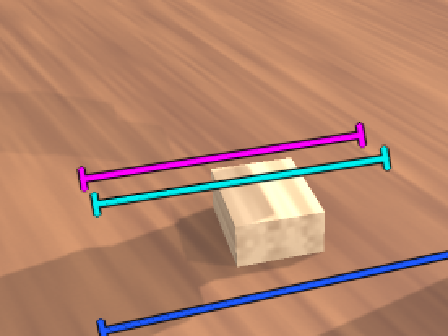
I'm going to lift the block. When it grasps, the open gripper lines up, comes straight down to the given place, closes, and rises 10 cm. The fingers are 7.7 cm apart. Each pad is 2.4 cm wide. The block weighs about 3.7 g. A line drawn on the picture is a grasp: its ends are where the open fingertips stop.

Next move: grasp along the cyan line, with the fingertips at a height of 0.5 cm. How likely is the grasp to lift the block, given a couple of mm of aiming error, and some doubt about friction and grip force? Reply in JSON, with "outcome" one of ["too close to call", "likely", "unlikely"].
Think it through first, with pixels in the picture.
Open fingertips: [95, 204] and [385, 158]
Way in: clear.
The fingers overlap it by 0.6 cm from their tips.
Width at the pads: 2.0 cm
Once gripped, the pads press on it head-on.
Weight: about 3.7 g
Center of mass: [265, 209], 1.0 cm horizontally from the middle of where it's gripped
The pads can hold that.
Answer: {"outcome": "likely"}
